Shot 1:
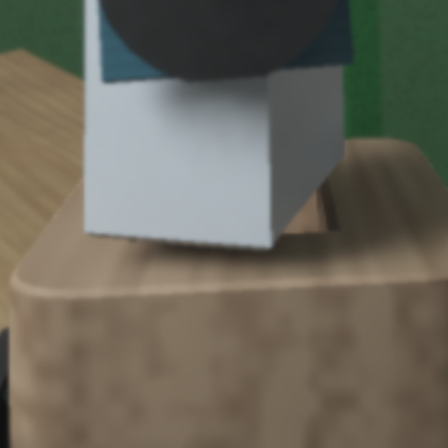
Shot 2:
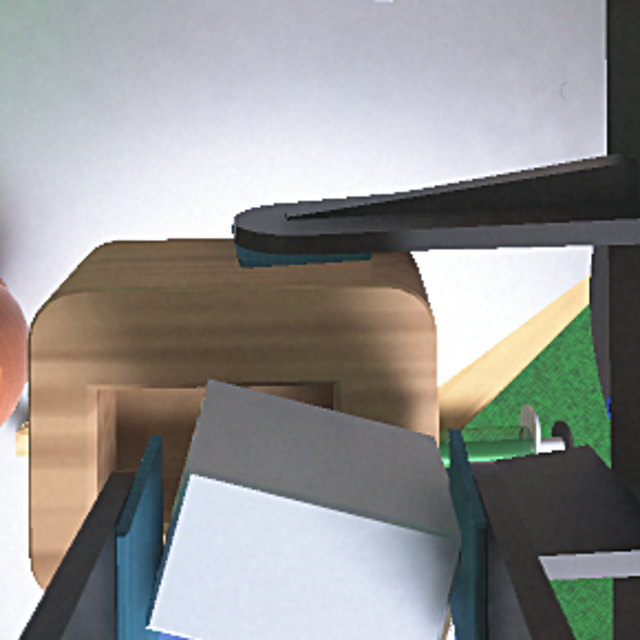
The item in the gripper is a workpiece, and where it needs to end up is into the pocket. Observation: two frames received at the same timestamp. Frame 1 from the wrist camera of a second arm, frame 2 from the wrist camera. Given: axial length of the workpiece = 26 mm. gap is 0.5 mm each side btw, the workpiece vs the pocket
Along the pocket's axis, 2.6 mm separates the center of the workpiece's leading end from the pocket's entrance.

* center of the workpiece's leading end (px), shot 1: (230, 194)
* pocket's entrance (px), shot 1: (239, 190)
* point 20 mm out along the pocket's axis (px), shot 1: (232, 10)
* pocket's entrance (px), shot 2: (214, 458)
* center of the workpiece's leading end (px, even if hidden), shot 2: (305, 470)
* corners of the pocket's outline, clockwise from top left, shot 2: (94, 393), (333, 388), (334, 523), (95, 529)
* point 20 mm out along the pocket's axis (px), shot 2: (194, 544)
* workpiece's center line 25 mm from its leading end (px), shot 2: (307, 580)
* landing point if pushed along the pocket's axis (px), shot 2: (305, 460)
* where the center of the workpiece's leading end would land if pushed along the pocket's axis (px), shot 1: (231, 221)

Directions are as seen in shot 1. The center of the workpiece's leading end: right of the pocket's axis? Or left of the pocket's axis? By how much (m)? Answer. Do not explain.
left, 0.0010 m

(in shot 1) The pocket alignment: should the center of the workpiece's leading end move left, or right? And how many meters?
right, 0.0010 m

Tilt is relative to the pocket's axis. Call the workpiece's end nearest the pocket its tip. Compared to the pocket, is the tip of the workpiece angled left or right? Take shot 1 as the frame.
Left.

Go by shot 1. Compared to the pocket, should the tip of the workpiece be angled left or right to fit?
Right.

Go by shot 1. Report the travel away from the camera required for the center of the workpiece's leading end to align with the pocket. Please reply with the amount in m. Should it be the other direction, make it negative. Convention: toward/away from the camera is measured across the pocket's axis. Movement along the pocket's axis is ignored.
+0.0123

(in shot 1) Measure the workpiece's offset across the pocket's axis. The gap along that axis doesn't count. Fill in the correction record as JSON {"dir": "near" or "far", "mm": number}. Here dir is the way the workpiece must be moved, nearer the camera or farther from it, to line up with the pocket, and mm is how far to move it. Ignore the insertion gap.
{"dir": "far", "mm": 12.3}

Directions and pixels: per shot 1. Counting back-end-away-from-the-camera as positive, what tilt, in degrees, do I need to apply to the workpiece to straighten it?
2 degrees

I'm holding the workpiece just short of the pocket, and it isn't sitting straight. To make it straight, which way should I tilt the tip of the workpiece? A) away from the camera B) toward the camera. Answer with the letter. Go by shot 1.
B

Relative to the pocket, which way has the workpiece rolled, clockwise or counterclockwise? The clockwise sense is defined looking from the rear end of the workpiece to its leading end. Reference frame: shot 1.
clockwise

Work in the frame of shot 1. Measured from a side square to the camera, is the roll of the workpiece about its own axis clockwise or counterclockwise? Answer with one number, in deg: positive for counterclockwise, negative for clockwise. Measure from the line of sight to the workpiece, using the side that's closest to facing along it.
-18

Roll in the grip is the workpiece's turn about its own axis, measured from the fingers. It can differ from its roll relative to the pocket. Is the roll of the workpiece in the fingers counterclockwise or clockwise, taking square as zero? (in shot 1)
clockwise
